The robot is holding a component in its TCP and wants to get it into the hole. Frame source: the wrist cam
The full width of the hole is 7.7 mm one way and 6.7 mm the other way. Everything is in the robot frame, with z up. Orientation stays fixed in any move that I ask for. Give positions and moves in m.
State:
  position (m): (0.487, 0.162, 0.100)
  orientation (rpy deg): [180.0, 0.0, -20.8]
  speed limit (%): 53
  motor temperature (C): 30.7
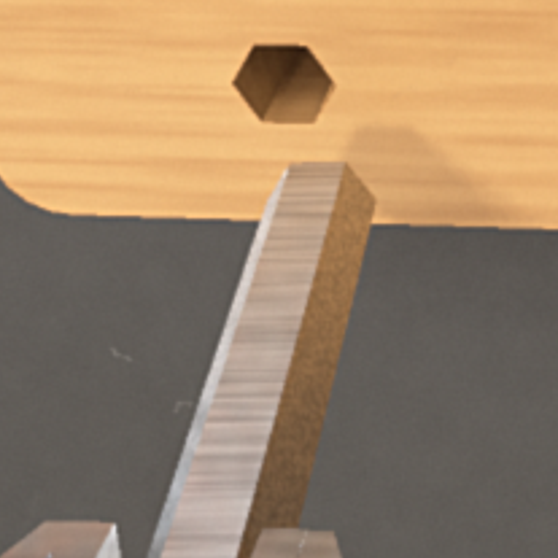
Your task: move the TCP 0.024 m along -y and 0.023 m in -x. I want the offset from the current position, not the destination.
(-0.023, -0.024, 0.000)
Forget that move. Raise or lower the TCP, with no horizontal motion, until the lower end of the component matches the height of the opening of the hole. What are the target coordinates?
(0.487, 0.162, 0.093)
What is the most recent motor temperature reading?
30.7 C
